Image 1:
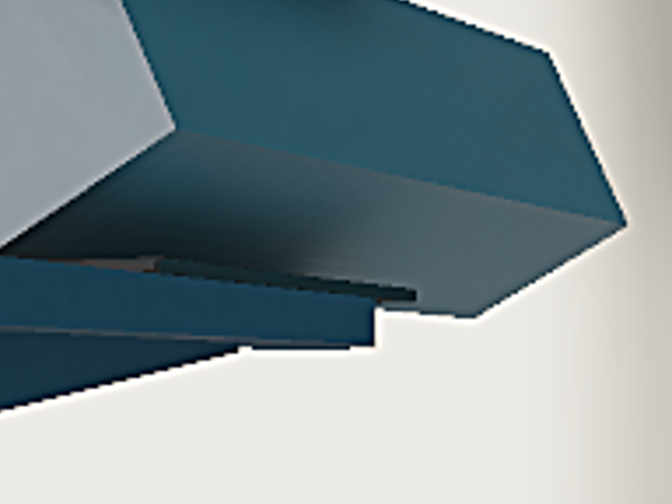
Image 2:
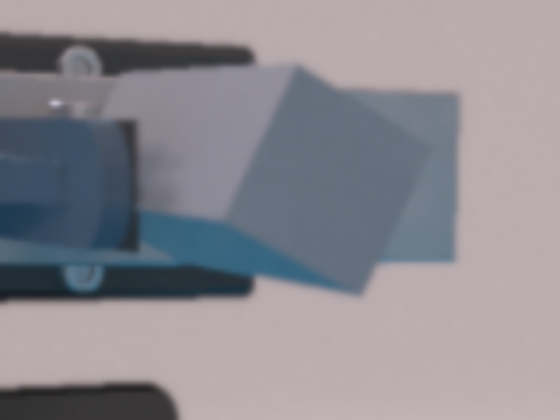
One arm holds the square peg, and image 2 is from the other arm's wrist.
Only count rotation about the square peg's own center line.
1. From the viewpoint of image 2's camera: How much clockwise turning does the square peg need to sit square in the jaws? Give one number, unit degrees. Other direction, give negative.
-27
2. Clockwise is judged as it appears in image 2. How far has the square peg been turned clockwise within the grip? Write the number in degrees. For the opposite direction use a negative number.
27
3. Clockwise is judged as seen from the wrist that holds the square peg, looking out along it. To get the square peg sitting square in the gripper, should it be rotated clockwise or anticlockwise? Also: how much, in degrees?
clockwise, 27 degrees
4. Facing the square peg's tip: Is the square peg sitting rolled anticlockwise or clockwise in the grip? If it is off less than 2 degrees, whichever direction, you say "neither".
clockwise
